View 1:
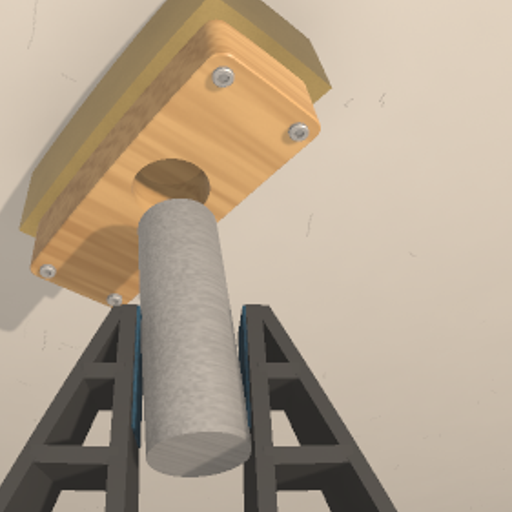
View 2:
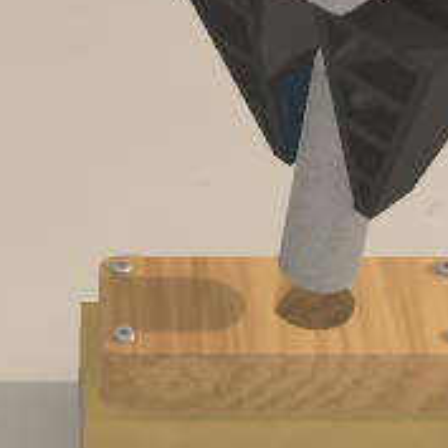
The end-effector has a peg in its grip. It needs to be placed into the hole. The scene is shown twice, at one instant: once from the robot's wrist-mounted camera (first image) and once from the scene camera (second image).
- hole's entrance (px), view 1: (170, 189)
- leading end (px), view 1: (177, 228)
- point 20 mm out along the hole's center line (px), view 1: (171, 241)
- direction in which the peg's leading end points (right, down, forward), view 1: [-0.08, -0.81, 0.59]
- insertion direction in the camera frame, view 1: [-0.04, -0.83, 0.56]
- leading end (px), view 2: (318, 265)
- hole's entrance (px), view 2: (312, 301)
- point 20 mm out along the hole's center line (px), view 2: (320, 243)
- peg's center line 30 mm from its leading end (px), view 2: (336, 175)
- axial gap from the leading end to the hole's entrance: 14.4 mm
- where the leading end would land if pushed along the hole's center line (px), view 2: (313, 306)
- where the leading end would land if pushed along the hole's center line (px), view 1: (176, 193)
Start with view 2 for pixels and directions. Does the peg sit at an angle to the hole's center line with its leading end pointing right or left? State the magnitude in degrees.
left, 3 deg
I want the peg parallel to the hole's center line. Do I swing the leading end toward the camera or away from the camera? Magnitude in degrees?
0 deg
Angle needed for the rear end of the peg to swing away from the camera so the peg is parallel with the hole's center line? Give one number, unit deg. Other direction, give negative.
0
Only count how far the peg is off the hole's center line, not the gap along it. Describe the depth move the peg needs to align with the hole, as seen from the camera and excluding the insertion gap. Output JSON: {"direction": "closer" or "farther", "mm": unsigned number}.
{"direction": "farther", "mm": 1.9}
